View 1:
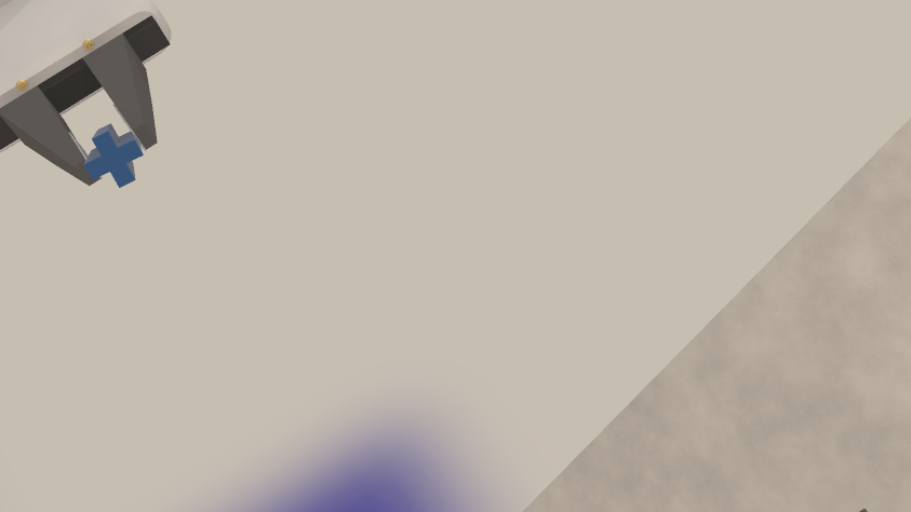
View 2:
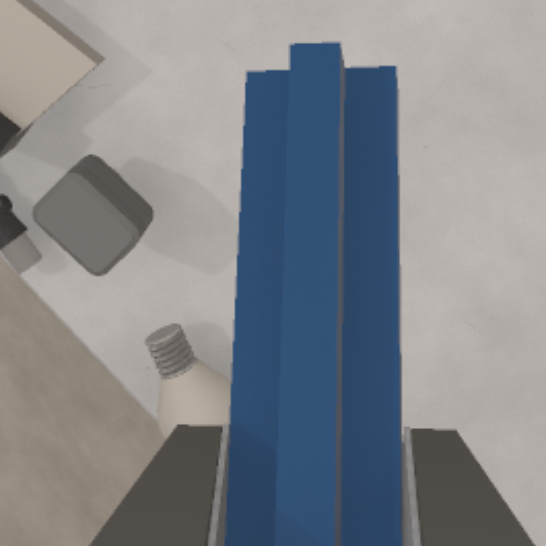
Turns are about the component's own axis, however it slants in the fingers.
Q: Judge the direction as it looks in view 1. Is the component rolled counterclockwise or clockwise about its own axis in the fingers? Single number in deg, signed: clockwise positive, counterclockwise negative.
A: 6
